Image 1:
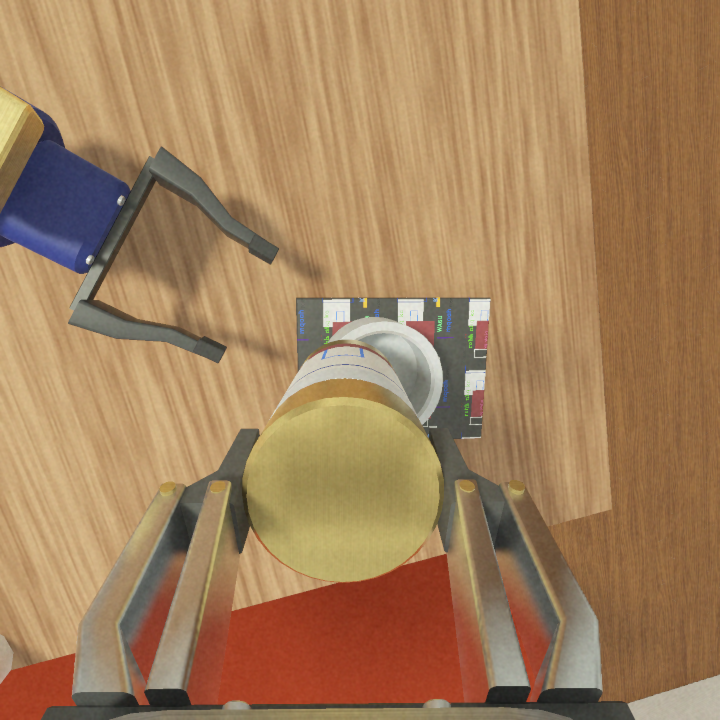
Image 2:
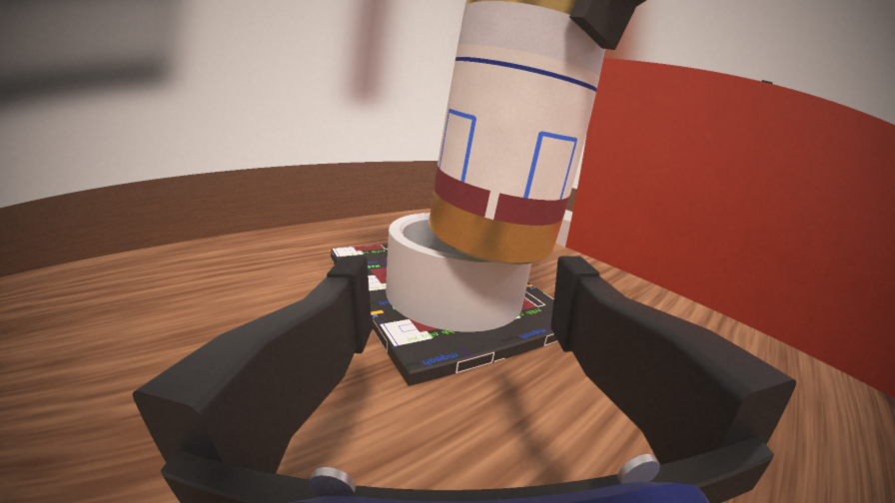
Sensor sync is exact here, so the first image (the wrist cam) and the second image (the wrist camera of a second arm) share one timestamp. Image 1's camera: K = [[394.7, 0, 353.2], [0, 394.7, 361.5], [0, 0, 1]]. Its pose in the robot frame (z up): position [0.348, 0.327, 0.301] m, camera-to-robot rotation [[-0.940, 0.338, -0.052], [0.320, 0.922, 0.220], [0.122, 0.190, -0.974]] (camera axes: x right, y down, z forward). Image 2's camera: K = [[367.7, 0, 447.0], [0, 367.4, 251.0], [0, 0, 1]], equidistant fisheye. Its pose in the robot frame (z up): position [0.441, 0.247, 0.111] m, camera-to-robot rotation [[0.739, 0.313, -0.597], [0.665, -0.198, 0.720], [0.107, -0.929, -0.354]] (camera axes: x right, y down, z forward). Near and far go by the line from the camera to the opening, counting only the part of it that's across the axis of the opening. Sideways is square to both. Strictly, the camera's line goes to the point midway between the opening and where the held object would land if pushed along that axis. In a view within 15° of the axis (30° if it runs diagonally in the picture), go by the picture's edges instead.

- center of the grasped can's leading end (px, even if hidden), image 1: (347, 388)
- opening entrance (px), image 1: (383, 383)
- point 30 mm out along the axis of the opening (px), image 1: (393, 395)
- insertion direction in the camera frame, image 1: [-0.12, -0.19, 0.97]
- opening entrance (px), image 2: (462, 232)
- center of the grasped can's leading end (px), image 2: (491, 234)
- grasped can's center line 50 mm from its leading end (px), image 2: (512, 138)
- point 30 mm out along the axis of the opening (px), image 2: (469, 180)
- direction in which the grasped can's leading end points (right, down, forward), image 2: [-0.16, 0.88, 0.44]
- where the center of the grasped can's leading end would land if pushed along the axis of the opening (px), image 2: (489, 248)
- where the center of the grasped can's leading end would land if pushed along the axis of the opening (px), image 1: (345, 385)
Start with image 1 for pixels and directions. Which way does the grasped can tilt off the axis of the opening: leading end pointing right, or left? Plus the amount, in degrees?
right, 6 degrees
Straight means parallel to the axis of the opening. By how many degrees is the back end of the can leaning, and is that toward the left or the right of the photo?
6°, toward the left.
